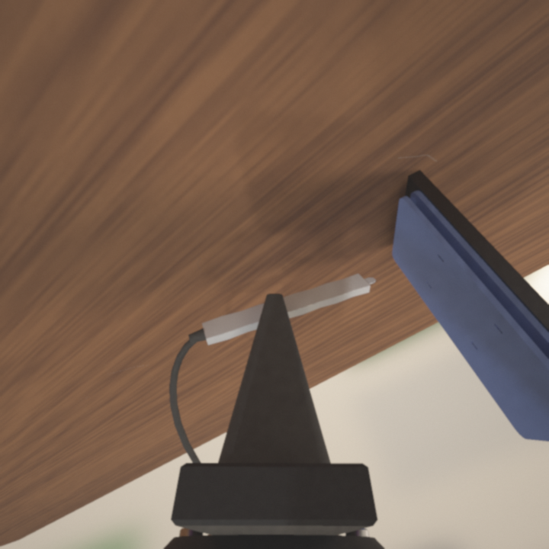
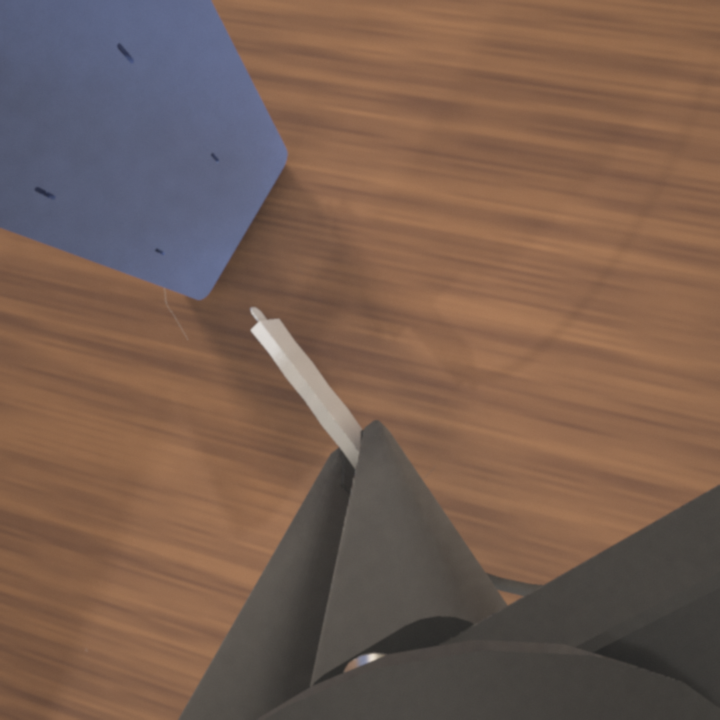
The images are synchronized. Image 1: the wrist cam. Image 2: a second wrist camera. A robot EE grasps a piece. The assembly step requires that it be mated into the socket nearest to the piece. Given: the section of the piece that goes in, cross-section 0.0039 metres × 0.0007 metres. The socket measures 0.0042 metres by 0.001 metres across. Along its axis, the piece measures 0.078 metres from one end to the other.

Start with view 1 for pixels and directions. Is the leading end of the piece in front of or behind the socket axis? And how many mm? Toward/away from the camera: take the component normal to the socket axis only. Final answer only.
1 mm behind

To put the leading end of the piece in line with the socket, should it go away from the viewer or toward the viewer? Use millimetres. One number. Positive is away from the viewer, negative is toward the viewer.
-1

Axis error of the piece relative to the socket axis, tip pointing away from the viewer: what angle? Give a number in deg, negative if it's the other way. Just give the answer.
20

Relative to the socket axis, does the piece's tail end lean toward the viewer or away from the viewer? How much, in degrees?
20 degrees toward

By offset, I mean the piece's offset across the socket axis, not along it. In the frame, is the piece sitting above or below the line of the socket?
Above

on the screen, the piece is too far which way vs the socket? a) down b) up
b

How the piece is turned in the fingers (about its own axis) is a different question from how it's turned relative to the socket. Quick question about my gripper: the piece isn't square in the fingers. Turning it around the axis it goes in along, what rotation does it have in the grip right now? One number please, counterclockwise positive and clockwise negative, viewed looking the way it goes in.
9°

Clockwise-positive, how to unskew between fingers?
+9°

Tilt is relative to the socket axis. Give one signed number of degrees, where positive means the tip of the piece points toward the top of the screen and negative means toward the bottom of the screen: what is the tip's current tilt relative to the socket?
-6

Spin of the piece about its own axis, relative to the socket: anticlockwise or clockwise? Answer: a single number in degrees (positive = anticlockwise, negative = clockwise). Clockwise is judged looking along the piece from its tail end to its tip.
19
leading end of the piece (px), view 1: (374,279)
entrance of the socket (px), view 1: (440,258)
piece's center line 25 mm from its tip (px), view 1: (325,294)
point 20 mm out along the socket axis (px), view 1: (398,277)
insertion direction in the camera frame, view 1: [0.90, -0.44, -0.07]
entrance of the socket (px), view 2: (160,251)
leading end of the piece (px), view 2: (253,308)
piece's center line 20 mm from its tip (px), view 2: (295,364)
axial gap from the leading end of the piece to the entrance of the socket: 29 mm
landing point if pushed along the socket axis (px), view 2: (168,256)
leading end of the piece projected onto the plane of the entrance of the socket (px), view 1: (434,250)
